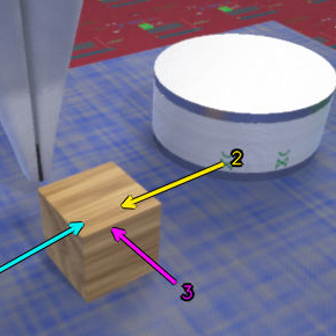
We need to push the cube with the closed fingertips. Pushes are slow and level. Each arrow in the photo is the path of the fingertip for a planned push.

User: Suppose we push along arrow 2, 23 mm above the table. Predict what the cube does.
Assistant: It slides along with almost no turn.
